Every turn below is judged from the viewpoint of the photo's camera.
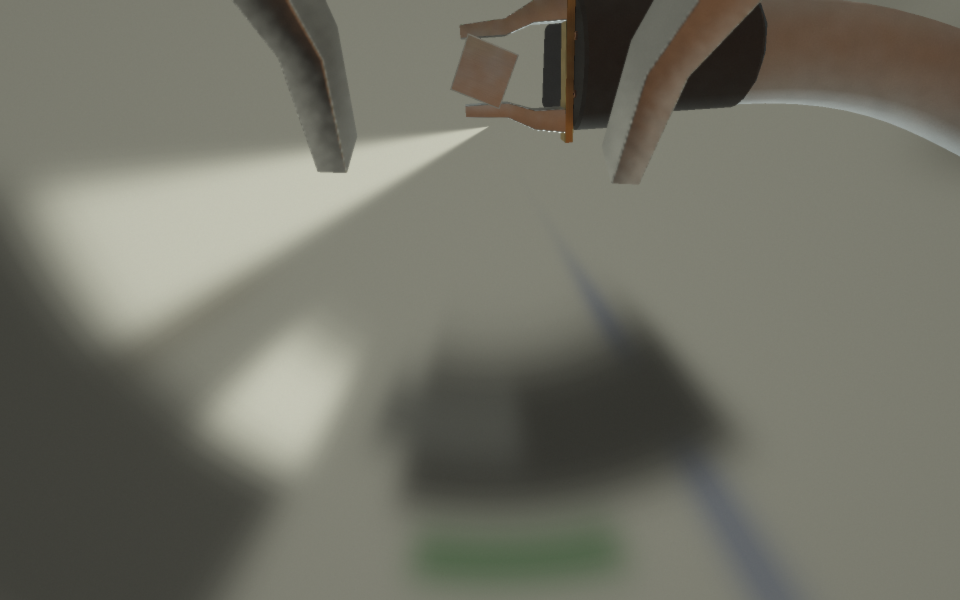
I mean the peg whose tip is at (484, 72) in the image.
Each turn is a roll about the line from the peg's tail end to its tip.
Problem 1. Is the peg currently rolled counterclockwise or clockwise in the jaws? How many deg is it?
clockwise, 24°
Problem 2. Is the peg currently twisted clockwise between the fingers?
yes
